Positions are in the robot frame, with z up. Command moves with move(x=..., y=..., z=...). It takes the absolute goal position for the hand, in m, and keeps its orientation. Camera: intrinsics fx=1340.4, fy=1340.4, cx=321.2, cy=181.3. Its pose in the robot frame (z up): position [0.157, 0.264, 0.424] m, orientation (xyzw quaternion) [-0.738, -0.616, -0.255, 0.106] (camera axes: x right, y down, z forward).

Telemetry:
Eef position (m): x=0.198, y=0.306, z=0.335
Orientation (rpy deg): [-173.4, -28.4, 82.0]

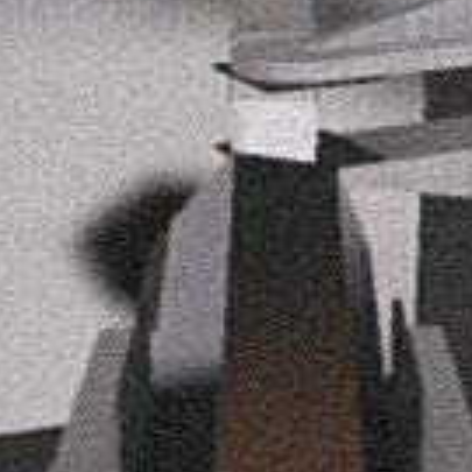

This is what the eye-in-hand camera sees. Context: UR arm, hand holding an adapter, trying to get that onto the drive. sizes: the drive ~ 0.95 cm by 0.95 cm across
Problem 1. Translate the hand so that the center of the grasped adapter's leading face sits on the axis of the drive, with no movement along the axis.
move(x=0.196, y=0.306, z=0.335)

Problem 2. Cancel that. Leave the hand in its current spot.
move(x=0.198, y=0.306, z=0.335)
